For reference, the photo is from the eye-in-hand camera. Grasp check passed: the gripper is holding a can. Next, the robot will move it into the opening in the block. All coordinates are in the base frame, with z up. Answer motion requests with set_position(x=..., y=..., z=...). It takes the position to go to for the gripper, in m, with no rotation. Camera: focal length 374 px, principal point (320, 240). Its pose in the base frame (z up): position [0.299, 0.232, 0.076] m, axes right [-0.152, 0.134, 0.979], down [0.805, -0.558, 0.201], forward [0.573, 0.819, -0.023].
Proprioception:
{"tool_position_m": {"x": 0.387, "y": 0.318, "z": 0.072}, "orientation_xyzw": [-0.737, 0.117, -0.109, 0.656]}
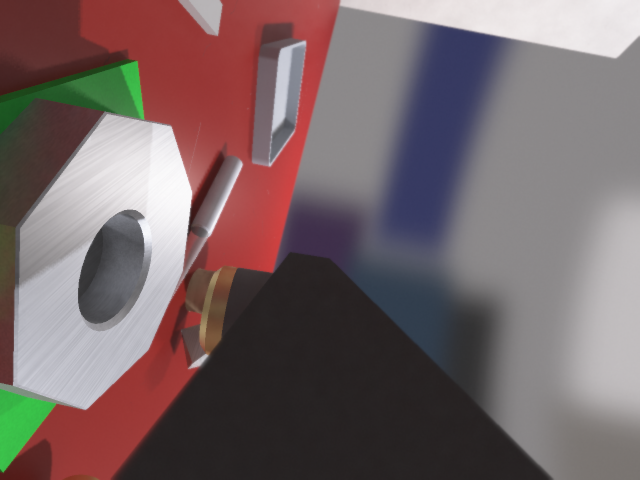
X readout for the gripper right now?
0.387
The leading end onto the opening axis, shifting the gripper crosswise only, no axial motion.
set_position(x=0.379, y=0.318, z=0.072)
